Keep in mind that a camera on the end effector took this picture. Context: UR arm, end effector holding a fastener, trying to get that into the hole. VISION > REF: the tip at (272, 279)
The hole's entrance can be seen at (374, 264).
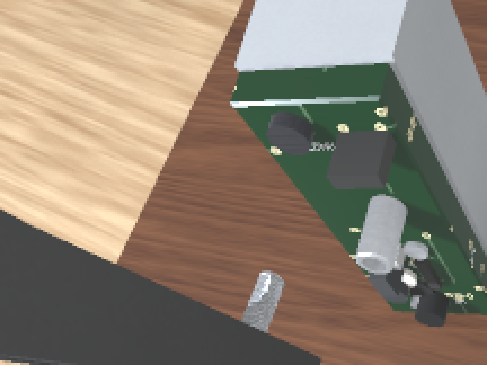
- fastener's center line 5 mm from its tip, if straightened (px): (263, 309)

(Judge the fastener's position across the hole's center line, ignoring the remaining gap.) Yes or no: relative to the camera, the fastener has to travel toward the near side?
No

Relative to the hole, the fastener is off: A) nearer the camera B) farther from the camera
A

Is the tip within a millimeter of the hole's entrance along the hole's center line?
no

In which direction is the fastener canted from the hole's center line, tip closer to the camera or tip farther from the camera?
farther

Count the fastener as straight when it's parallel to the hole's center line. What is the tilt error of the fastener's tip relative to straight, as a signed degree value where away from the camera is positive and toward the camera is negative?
+10.6°
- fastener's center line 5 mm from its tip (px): (262, 305)

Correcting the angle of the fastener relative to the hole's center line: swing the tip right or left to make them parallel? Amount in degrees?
3.5° left
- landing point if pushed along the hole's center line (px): (301, 177)
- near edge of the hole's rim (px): (376, 259)
